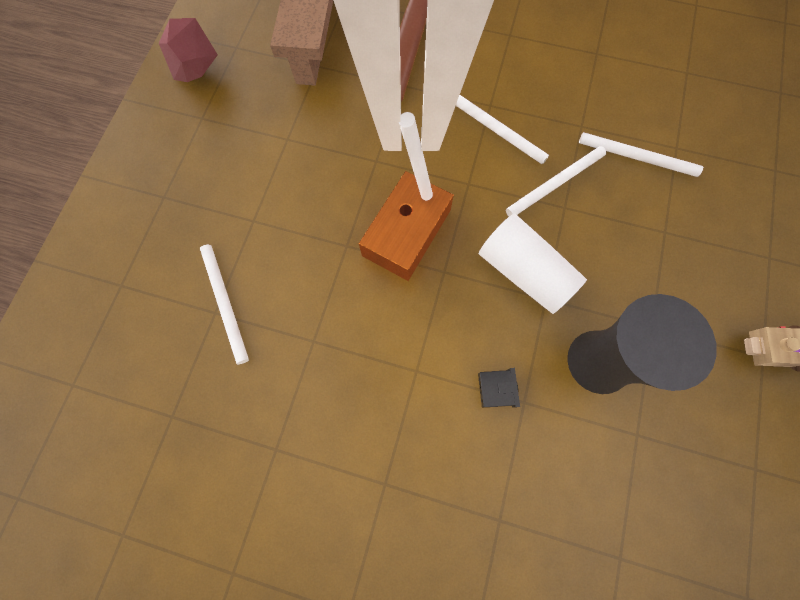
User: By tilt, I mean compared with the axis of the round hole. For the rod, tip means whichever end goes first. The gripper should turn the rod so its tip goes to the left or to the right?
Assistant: So the tip goes to the left.
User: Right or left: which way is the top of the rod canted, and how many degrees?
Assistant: Left, 9 degrees
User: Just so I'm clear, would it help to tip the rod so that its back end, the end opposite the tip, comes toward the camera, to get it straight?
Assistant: No
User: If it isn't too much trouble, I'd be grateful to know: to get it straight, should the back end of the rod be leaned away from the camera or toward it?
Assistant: Away
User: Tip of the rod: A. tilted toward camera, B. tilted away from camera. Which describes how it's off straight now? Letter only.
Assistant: B
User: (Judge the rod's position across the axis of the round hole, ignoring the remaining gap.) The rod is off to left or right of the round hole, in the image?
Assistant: Right
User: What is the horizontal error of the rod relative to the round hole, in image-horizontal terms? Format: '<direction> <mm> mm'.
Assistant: right 9 mm
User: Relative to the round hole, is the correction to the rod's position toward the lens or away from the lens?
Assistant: Toward the lens
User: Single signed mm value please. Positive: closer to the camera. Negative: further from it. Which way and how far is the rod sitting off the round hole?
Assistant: -7
